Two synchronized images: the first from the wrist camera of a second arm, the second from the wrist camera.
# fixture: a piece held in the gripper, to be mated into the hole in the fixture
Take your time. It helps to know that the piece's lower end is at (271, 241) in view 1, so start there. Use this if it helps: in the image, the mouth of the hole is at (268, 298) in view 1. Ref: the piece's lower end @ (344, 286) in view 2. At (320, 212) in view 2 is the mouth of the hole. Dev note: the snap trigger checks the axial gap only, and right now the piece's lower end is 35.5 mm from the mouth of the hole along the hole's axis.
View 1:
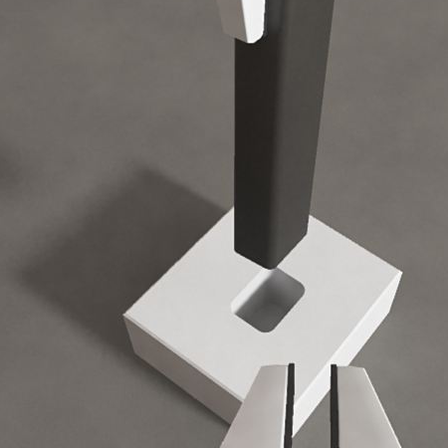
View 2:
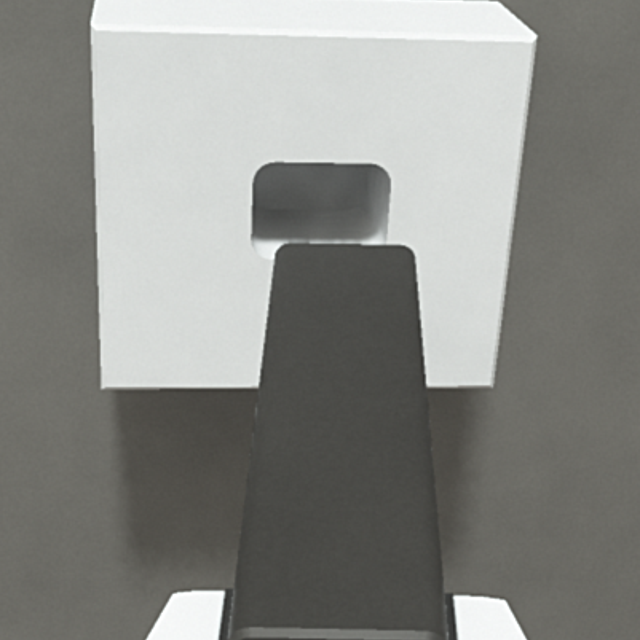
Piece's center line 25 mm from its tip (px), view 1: (274, 182)
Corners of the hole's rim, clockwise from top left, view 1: (269, 261), (309, 288), (267, 337), (225, 308)
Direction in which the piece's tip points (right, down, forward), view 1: [-0.07, 0.65, 0.75]
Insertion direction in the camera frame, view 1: [-0.06, 0.54, 0.84]
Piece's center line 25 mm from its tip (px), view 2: (343, 365)
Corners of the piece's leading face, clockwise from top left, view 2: (278, 244), (411, 246), (408, 326), (279, 324)
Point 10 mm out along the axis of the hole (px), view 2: (326, 231)
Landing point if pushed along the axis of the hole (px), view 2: (320, 211)
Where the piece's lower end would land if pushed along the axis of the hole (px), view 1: (268, 298)
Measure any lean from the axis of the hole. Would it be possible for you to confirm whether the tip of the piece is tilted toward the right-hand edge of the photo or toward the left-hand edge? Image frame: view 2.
It is tilted toward the right-hand edge.
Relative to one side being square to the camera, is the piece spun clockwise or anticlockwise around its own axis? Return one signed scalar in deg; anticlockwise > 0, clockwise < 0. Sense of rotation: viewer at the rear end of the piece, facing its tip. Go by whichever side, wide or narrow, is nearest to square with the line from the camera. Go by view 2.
0.0
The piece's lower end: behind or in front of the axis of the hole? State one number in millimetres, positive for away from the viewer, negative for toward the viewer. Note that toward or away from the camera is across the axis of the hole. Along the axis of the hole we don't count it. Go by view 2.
-0.1
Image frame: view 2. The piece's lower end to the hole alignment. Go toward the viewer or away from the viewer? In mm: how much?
Away, 0.1 mm
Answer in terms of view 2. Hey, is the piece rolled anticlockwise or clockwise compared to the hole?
Anticlockwise
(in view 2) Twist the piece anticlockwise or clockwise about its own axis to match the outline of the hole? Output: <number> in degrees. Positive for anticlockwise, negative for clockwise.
-2.7
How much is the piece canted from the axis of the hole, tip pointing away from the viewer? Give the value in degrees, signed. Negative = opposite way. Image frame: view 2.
-1.5
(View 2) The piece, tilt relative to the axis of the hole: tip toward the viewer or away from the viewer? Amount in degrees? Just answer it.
Toward, 1.5°
